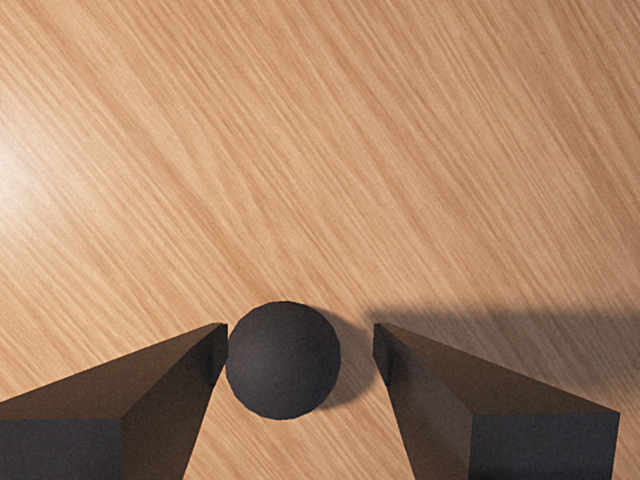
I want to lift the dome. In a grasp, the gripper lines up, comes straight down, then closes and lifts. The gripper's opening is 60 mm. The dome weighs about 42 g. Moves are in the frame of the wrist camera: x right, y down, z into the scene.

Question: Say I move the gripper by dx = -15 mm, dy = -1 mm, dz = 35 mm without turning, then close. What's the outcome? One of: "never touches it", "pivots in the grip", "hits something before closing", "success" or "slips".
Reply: slips

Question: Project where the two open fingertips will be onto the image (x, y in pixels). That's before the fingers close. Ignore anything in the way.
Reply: (215, 318) and (333, 319)

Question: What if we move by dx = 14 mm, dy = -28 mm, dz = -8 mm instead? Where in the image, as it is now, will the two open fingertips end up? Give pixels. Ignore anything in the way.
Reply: (258, 274) and (410, 275)

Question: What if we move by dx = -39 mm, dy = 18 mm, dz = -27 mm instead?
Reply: (95, 414) and (272, 412)

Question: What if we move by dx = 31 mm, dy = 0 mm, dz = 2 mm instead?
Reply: (303, 338) and (445, 338)
